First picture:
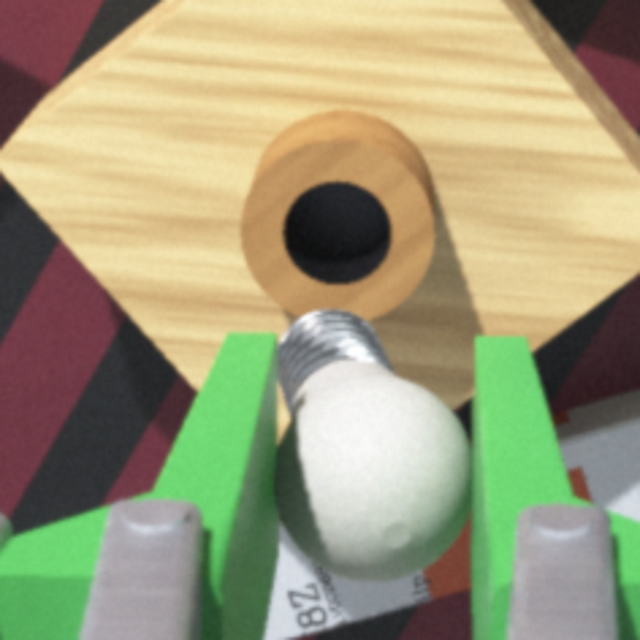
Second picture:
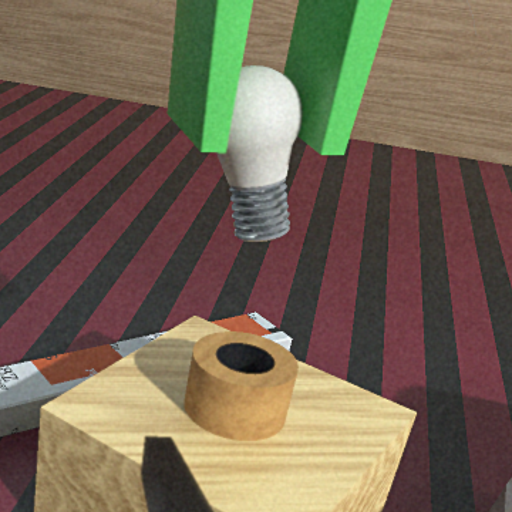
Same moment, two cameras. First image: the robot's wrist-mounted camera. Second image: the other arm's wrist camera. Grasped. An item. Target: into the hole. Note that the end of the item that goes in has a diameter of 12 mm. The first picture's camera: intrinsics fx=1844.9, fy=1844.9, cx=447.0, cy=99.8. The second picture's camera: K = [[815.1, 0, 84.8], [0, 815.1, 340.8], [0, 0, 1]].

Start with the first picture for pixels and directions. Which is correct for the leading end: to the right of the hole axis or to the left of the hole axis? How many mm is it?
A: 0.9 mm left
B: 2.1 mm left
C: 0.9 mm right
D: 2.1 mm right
C
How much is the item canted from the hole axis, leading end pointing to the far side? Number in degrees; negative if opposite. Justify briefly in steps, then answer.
Leading end at [326, 354]
30 mm back along its center line: [386, 508]
If it were straight, that would be at [308, 477]
The difference has a component of 25.3 px to the far side
At about 9.8 px/mm, that's 25.3 / 9.8 = 2.6 mm
Its tail end leans asin(2.6 / 30) = 5° that way, so its leading end points to the near side
Answer: -5
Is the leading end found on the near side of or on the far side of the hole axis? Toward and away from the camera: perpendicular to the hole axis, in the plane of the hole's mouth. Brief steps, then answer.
The first picture: leading end at [326, 354], hole at [337, 233]
The second picture: leading end at [262, 232], hole at [245, 358]
Let g be the gap along the axis, d the offset away from the first picture's camera, and s the offset to the right in the first picture
s ≈ 0.9 mm
In the first picture it looks 13.2 mm out along the axis: 0.32 g + 0.95 d - 0.01 s = 13.2
In the second picture it looks 27.1 mm out along the axis: 0.86 g + 0.48 d - 0.16 s = 27.1
Solving: g = 29.5 mm, d = 4.0 mm
Answer: far side
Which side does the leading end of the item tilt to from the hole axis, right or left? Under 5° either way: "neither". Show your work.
Leading end at [326, 354]
30 mm back along its center line: [386, 508]
If it were straight, that would be at [308, 477]
The difference has a component of 81.5 px right
At about 10.69 px/mm, that's 81.5 / 10.69 = 7.6 mm
Its tail end leans asin(7.6 / 30) = 15° that way, so its leading end points left
Answer: left
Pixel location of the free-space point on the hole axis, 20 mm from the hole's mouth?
[328, 289]
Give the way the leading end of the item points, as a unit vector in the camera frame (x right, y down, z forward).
[-0.25, -0.36, 0.90]
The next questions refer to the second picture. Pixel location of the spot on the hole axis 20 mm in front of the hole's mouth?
[262, 279]
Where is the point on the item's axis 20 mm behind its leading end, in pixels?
[253, 140]
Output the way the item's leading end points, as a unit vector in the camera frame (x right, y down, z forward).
[0.18, 0.88, 0.44]
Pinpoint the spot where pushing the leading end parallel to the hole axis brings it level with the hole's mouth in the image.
[237, 348]
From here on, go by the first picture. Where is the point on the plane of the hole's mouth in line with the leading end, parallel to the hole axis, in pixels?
[339, 265]
